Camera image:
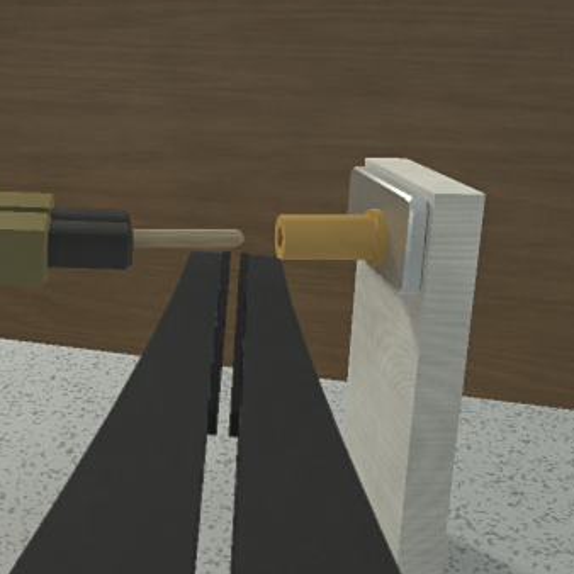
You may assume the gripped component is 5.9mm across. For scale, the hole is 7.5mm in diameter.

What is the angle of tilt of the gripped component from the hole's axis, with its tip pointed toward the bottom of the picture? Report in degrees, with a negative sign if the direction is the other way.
0

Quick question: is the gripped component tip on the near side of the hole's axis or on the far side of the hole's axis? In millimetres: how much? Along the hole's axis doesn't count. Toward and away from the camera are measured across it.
Can't tell exactly from this view: somewhere between 9 mm to the near side and 2 mm to the far side. A closer look or another angle would help.

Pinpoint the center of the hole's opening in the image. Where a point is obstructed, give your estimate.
[279, 237]

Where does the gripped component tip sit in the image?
[243, 238]

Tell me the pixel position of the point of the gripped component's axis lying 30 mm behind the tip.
[156, 238]

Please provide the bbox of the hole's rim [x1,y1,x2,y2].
[277, 226, 282, 248]

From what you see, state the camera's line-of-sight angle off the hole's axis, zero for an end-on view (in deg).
77°

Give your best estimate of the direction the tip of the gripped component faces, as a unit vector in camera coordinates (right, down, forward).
[1.00, 0.00, 0.10]

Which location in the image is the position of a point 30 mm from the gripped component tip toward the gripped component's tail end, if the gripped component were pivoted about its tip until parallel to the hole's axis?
[156, 238]

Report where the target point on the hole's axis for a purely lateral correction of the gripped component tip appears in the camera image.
[243, 237]

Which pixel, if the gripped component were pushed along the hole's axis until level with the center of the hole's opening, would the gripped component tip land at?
[279, 238]
